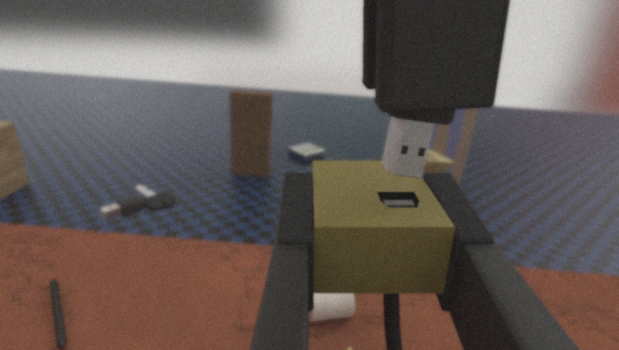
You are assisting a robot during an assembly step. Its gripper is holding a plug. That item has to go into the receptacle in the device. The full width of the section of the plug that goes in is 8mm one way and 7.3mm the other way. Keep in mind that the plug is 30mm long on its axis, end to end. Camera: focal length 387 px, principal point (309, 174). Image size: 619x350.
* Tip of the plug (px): (402, 171)
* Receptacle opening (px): (399, 199)
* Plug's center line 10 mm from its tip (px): (413, 126)
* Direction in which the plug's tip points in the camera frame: [-0.13, 0.93, 0.34]
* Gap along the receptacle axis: 6.1 mm
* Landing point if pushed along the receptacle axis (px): (400, 196)
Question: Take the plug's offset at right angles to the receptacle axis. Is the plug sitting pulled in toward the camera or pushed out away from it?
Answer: Pushed out away from the camera, 1.4 mm.
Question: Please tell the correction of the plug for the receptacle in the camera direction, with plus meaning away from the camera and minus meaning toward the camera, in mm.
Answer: -1.4 mm
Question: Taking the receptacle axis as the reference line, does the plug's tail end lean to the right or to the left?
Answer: Right
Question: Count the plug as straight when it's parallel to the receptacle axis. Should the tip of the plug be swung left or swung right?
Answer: It should be swung right.
